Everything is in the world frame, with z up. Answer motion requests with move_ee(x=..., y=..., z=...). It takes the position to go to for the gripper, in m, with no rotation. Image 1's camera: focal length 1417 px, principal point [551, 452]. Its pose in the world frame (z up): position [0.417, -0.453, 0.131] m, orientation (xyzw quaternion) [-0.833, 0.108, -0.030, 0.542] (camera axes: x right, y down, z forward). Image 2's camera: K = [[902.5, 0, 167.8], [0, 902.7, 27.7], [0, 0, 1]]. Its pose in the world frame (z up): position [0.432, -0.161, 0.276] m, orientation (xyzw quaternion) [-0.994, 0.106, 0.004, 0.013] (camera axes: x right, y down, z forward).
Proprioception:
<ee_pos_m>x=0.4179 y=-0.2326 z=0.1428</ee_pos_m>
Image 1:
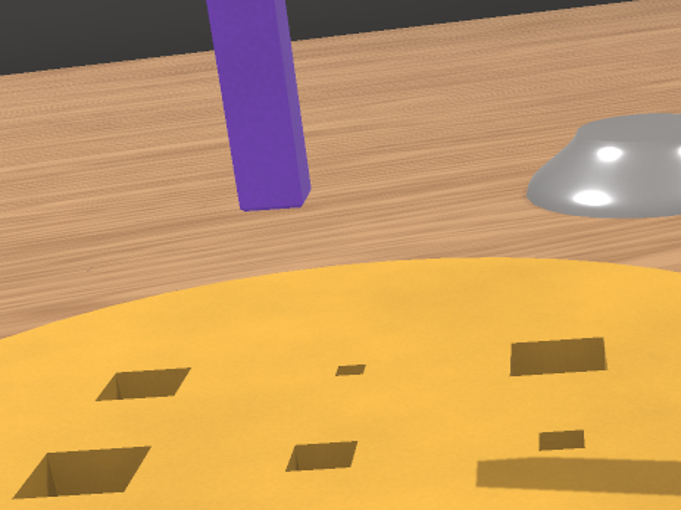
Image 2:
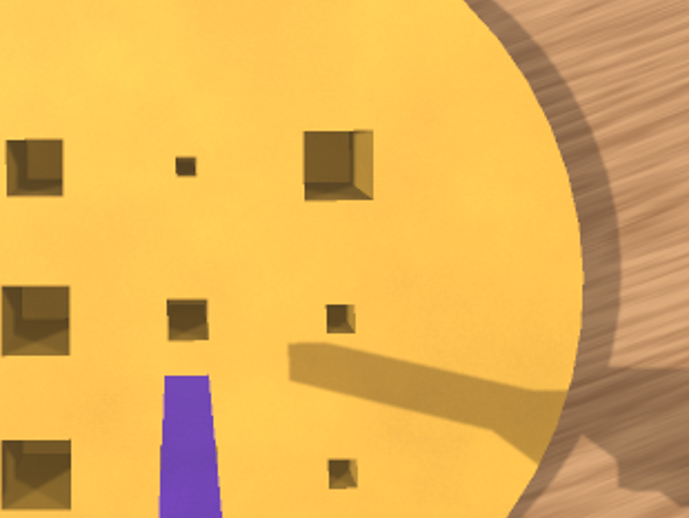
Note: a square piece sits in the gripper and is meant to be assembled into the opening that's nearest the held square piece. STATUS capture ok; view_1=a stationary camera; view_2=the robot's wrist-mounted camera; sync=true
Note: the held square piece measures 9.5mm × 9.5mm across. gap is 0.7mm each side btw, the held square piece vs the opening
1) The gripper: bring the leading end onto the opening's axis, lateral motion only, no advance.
move_ee(x=0.4191, y=-0.2295, z=0.1428)
